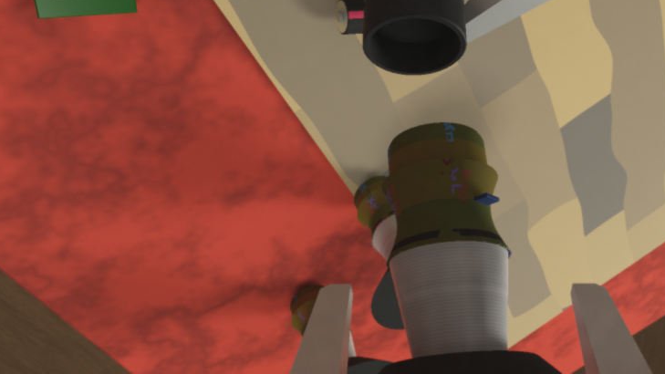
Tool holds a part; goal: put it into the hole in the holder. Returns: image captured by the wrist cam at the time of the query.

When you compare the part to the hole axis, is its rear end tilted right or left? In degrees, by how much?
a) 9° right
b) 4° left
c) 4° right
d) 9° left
c
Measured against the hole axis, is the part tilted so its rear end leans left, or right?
right
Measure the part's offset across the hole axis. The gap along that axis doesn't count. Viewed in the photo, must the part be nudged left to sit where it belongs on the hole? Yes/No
Yes
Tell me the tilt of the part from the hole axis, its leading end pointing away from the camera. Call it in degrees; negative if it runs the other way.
0
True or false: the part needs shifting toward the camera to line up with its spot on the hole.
True
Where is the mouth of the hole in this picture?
(414, 47)
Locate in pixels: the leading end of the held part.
(435, 144)
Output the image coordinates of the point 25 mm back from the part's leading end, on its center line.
(446, 240)
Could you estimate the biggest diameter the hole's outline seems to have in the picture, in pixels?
92
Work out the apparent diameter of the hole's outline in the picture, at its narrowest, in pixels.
54
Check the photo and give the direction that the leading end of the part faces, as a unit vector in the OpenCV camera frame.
[-0.06, -0.86, 0.50]
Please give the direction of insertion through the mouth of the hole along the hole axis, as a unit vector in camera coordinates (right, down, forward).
[0.02, -0.87, 0.49]
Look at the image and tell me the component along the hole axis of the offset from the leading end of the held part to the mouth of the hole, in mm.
28
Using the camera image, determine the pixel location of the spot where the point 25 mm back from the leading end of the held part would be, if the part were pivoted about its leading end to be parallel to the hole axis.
(438, 241)
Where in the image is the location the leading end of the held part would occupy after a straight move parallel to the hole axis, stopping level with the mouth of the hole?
(432, 53)
